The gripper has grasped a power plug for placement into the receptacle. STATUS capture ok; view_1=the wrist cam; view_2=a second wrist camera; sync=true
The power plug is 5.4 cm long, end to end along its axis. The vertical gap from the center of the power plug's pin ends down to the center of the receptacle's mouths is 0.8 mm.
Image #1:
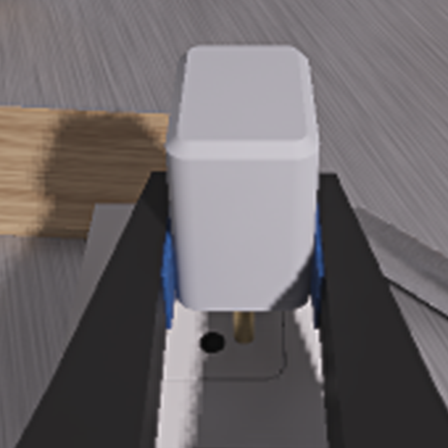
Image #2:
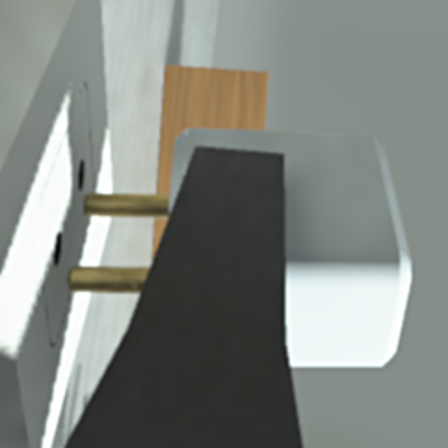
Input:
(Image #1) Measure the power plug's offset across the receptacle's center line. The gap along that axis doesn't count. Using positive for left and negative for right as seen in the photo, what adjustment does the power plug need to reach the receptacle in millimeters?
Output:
+6.7 mm

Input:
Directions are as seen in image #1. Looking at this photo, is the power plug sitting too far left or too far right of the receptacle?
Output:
It's sitting too far right.

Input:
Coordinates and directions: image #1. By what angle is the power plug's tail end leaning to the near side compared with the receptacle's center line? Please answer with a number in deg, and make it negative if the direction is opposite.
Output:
-4

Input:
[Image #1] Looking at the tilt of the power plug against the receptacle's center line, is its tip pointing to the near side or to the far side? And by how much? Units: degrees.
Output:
4° to the near side

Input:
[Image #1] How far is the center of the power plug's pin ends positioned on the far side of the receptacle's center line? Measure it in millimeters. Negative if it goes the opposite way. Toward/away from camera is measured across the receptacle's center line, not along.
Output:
-0.2
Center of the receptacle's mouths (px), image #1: (213, 308)
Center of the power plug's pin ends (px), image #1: (244, 305)
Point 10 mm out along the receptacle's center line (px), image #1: (212, 276)
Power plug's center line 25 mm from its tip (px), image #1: (243, 216)
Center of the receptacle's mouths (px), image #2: (70, 210)
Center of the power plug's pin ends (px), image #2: (77, 240)
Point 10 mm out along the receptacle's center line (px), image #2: (130, 213)
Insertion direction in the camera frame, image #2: [-1.00, -0.07, -0.07]
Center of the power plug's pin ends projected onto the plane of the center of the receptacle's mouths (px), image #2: (72, 239)
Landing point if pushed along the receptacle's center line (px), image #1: (244, 308)
